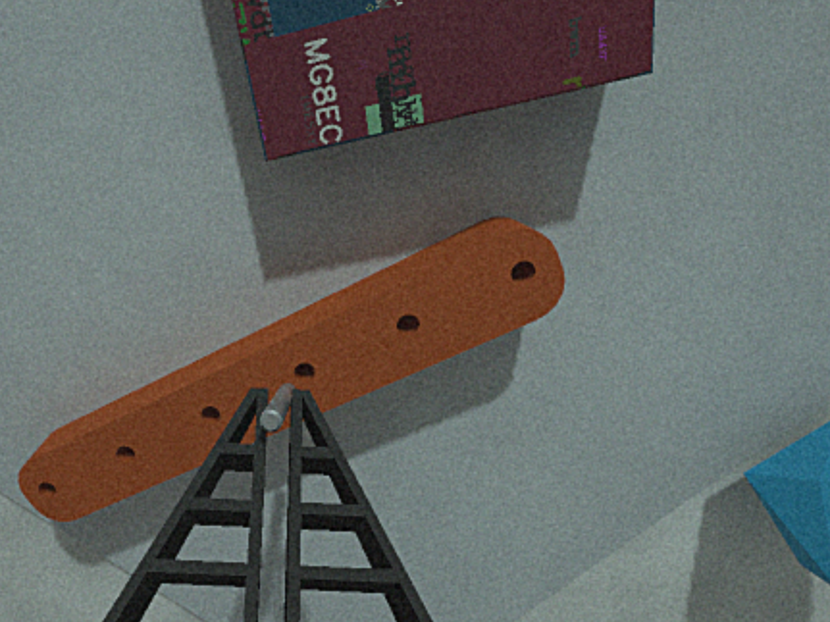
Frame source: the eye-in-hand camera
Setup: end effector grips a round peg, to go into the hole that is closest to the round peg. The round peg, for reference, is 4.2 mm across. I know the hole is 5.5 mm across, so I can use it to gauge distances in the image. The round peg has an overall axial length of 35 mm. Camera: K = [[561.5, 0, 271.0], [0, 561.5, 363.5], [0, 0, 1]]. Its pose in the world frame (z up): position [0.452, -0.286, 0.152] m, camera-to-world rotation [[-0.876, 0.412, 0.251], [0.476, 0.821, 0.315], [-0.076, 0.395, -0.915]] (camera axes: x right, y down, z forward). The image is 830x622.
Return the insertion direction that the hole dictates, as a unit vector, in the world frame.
[0.00, 0.00, -1.00]
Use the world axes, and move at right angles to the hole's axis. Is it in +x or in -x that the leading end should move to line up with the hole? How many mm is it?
-x, 3.1 mm
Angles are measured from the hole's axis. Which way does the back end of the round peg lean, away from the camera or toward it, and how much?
Toward the camera, 17 degrees.
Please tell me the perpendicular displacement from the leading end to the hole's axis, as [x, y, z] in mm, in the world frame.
[-3.1, 2.1, 0.0]
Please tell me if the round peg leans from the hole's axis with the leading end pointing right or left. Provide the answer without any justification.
right
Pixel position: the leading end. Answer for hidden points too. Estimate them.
(287, 391)
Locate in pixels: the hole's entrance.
(304, 372)
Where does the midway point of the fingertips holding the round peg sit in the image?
(279, 397)
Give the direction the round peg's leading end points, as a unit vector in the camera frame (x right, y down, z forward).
[0.12, -0.11, 0.99]
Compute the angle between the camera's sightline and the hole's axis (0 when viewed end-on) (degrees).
24°
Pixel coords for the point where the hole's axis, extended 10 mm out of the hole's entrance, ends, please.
(303, 389)
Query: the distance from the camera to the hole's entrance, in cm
14.6 cm
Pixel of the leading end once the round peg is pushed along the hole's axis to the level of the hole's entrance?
(290, 370)
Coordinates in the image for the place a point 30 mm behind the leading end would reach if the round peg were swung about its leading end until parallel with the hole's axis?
(280, 460)
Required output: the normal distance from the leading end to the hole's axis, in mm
3.8 mm
